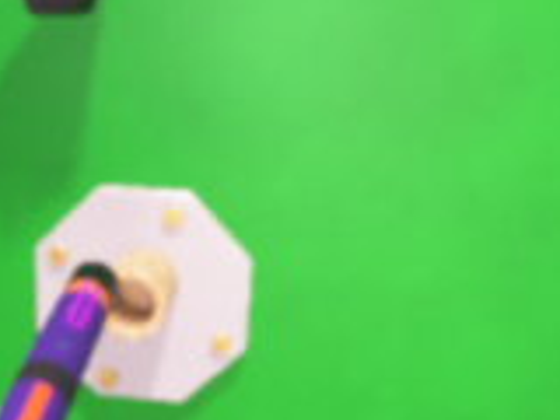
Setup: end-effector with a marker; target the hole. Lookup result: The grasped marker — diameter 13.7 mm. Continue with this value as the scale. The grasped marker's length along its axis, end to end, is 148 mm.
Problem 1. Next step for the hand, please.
Tilt the marker's tail end 3° to the left and 6° toward the top of the picture, pivoting on its leading end. Shift the marker 2.5 mm to the right and 14.8 mm toward the bottom of the picture. Then push it straight in.
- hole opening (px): (129, 305)
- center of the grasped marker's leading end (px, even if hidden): (95, 282)
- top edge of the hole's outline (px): (127, 280)
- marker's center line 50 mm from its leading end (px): (53, 370)
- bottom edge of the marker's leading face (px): (97, 302)
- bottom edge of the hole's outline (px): (131, 330)
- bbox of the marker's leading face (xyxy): [74, 262, 116, 302]
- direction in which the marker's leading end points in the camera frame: [-0.08, -0.38, 0.92]
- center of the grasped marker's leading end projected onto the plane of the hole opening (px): (117, 256)
